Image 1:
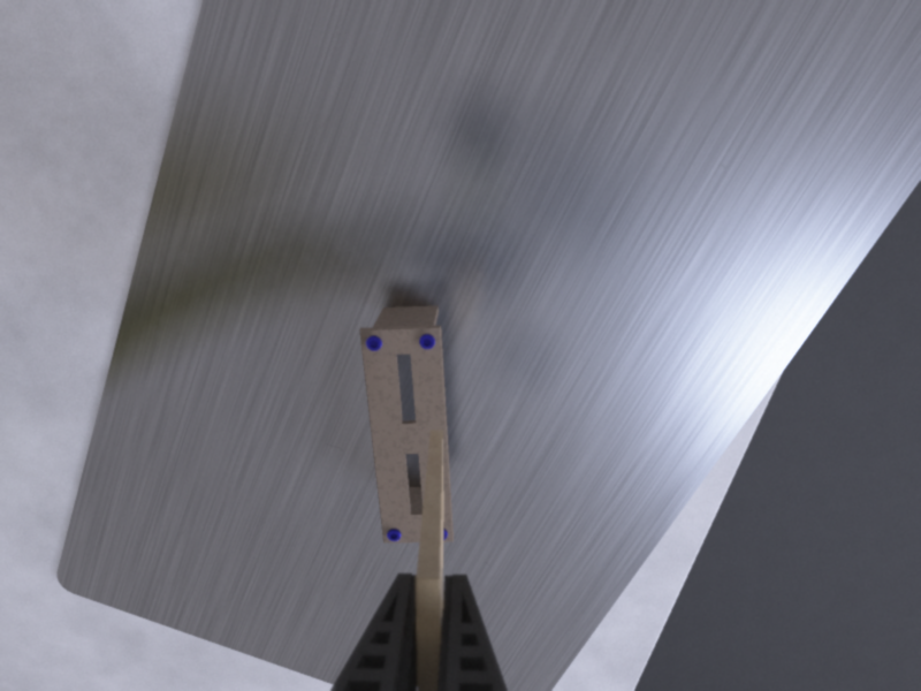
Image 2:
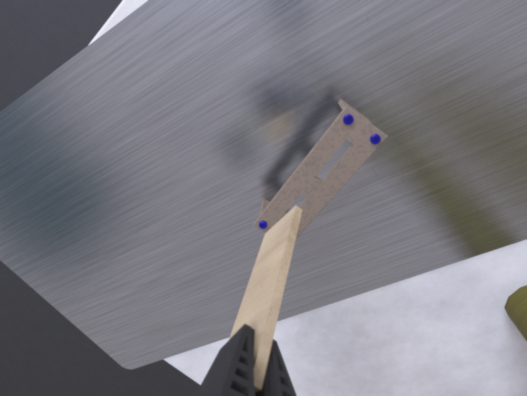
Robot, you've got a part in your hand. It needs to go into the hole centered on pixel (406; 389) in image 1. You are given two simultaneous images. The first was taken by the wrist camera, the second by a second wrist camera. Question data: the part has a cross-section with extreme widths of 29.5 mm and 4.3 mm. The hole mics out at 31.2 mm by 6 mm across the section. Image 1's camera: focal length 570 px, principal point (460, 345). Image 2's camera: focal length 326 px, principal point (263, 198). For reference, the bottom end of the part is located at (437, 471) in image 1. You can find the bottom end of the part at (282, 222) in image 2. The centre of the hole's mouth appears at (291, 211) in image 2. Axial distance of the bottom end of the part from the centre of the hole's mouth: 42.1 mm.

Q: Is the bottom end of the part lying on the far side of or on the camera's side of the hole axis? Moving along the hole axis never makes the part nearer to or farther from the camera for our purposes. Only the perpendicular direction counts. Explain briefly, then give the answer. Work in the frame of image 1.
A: Image 1: leading end at (437, 471), hole at (406, 389)
Image 2: leading end at (282, 222), hole at (291, 211)
Let g be the gap along the axis, d the offset away from image 1's camera, and s the offset to the right in image 1
s ≈ 17.3 mm
In image 1 it looks 24.2 mm out along the axis: 0.44 g + 0.9 d - 0.08 s = 24.2
In image 2 it looks 6.0 mm out along the axis: 0.52 g - 0.55 d - 0.66 s = 6.0
Solving: g = 41.9 mm, d = 7.9 mm
=> Far side
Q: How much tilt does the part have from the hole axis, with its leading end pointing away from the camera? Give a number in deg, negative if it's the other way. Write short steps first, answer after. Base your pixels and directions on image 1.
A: If it were straight, the part would be seen about 33° from end-on
It's seen about 21° from end-on
Its back end leans 33 - 21 = 12° towards the camera, so its leading end points away from the camera
=> 12
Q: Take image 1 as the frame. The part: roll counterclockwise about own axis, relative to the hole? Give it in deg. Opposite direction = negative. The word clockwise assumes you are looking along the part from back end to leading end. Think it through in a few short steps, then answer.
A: Across its leading end, its midline runs from (430, 471) to (443, 471)
Matched to the hole, that would run from (430, 471) to (443, 470)
So it's rolled about 2° clockwise
=> -2
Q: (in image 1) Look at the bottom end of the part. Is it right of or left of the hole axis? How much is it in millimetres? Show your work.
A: Leading end at (437, 471), hole at (406, 389)
Gap along the axis ≈ 42.1 mm
Pushed straight in, it lands at (443, 414)
Its miss has a component of 42.0 px right
Scale that way ≈ 2.43 px/mm
Offset = 42.0 / 2.43 = 17.3 mm
=> 17.3 mm right
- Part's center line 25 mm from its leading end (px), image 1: (435, 501)
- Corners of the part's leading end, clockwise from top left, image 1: (430, 429), (443, 429), (443, 511), (431, 511)
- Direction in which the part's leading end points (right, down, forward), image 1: [-0.02, -0.15, 0.99]
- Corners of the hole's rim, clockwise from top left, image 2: (301, 192), (308, 197), (282, 228), (275, 224)
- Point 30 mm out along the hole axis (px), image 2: (291, 236)
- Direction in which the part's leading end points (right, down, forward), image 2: [0.23, -0.59, 0.78]
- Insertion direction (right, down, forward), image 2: [0.07, -0.48, 0.87]
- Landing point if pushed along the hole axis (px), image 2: (284, 187)
